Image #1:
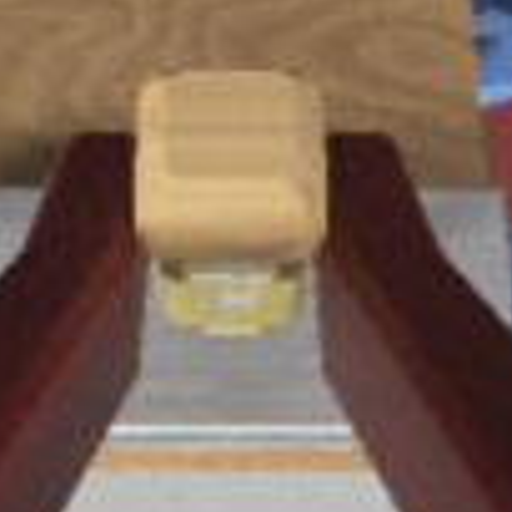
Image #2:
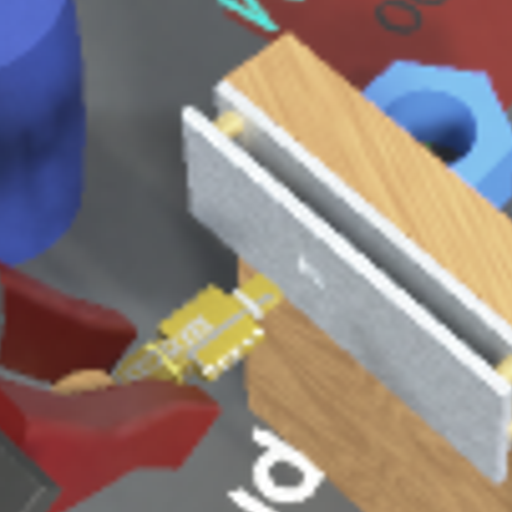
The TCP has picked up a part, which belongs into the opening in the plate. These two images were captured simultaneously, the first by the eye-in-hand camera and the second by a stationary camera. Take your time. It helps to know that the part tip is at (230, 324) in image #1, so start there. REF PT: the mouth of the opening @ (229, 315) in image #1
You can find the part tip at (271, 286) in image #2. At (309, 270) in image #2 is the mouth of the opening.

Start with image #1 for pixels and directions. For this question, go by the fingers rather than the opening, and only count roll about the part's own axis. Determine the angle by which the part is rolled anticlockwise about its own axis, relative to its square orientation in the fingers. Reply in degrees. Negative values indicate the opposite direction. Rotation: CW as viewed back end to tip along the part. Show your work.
Across its tip, its midline runs from (204, 324) to (257, 324)
Square in the fingers, that would run from (204, 324) to (257, 324)
So it's rolled about 0°
So: 0
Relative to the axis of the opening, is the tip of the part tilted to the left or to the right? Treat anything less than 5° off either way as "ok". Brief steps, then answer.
Tip at (230, 324)
50 mm back along its center line: (230, 149)
If it were straight, that would be at (230, 149)
The difference has a component of 0.0 px to the left
At about 12.12 px/mm, that's 0.0 / 12.12 = 0.0 mm
Its back end leans asin(0.0 / 50) = 0° that way
So: ok
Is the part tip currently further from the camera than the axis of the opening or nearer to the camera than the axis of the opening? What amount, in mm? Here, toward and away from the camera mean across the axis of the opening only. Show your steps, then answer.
Image #1: tip at (230, 324), opening at (229, 315)
Image #2: tip at (271, 286), opening at (309, 270)
Let g be the gap along the axis, d the offset away from image #1's camera, and s the offset to the right in image #1
s ≈ 0.1 mm
In image #1 it looks -1.0 mm out along the axis: 0.29 g + 0.96 d = -1.0
In image #2 it looks 7.7 mm out along the axis: 0.92 g + 0.34 d + 0.18 s = 7.7
Solving: g = 9.8 mm, d = -4.0 mm
So: Nearer, 4.0 mm
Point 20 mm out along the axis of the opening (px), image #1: (229, 263)
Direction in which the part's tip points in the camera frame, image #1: [0.00, 0.39, 0.92]
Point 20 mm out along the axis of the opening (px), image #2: (233, 328)
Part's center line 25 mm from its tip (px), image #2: (174, 360)
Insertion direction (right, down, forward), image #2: [0.72, -0.61, 0.33]
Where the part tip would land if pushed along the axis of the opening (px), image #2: (309, 257)
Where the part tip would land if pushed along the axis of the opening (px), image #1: (230, 346)
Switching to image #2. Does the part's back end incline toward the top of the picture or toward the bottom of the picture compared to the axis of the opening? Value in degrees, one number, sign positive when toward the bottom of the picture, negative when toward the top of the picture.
0
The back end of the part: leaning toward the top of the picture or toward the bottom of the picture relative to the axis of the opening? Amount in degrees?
0°
